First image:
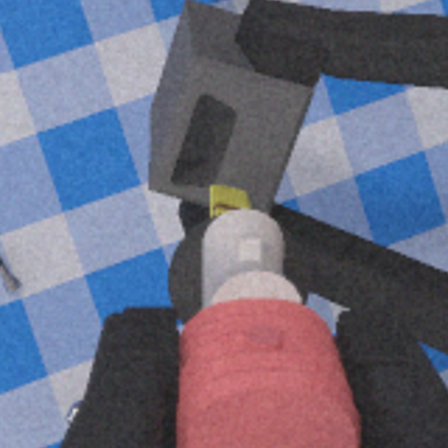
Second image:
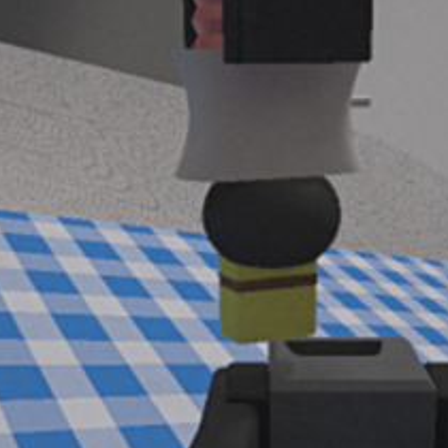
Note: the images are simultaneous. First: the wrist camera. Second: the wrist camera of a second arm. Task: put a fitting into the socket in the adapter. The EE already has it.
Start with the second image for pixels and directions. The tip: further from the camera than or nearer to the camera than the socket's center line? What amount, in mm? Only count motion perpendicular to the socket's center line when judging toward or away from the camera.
nearer, 11 mm
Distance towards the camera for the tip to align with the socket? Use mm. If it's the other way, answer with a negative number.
-11
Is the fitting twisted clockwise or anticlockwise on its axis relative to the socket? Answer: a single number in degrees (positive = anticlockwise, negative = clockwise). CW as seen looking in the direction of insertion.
18
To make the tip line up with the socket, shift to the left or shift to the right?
right
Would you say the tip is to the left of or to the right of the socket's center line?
left
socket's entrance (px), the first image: (205, 144)
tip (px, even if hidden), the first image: (228, 225)
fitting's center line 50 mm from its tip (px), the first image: (250, 350)
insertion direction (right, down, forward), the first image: [0.02, -0.34, 0.94]
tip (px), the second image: (271, 334)
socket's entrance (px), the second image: (334, 347)
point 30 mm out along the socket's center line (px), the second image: (338, 214)
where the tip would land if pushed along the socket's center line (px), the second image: (271, 364)
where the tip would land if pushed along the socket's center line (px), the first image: (226, 213)
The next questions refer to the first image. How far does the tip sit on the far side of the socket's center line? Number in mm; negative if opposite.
17
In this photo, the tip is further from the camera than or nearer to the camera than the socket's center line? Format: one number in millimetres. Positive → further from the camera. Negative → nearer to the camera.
17
